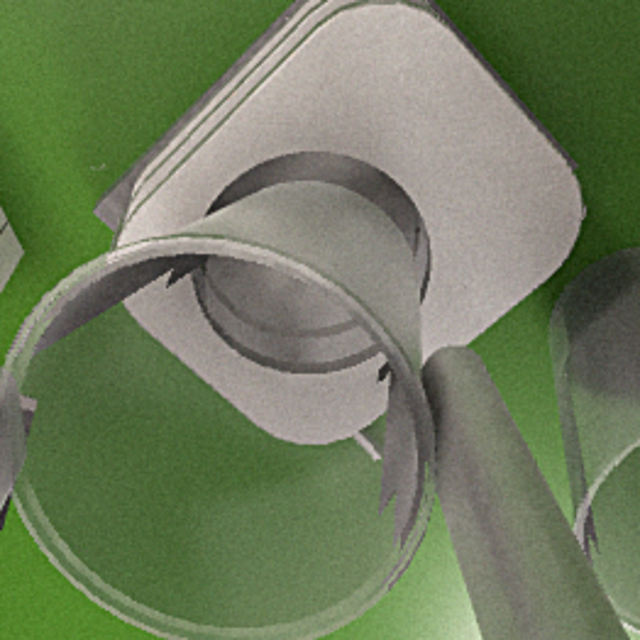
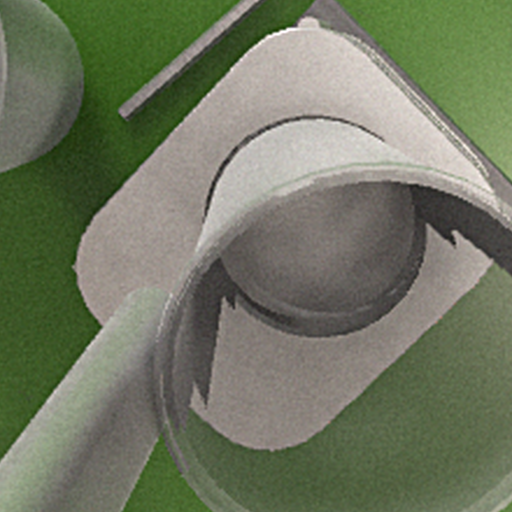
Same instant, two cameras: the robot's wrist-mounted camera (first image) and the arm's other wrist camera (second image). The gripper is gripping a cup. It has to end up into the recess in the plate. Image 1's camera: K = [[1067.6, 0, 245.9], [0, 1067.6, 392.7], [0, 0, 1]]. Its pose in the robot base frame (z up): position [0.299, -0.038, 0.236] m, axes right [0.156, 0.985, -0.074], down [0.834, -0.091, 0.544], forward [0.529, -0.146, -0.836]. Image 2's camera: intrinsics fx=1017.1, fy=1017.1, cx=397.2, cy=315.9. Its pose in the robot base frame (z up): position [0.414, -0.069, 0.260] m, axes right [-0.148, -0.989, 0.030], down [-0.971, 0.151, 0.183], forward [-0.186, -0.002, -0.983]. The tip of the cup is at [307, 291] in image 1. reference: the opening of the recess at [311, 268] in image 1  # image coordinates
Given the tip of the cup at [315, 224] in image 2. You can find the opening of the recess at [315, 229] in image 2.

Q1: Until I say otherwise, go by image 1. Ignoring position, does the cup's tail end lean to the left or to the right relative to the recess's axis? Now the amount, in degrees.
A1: Left, 12°
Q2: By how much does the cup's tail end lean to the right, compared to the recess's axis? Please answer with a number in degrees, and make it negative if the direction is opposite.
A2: -12
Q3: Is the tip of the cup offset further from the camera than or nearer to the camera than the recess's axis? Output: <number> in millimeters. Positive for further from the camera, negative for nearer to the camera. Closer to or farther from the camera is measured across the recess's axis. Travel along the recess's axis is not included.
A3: 2.1
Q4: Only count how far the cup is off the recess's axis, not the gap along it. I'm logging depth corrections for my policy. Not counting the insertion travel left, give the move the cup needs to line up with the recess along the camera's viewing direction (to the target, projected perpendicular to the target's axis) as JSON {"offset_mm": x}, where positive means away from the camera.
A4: {"offset_mm": -2.1}
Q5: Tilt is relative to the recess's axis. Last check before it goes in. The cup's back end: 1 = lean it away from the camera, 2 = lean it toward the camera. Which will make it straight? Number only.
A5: 1
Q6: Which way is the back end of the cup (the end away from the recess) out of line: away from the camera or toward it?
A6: Toward it
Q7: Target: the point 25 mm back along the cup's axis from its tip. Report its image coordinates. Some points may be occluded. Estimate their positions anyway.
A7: [283, 331]
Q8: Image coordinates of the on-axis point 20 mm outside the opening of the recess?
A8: [316, 310]
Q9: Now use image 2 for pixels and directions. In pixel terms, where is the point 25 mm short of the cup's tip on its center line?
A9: [330, 261]
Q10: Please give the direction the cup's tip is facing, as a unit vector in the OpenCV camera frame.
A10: [-0.18, -0.36, 0.92]
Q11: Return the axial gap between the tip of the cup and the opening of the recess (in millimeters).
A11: 6.3 mm
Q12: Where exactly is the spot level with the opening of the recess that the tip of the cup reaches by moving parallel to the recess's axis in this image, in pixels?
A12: [319, 219]
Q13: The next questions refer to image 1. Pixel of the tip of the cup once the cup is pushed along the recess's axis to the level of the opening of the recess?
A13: [306, 279]
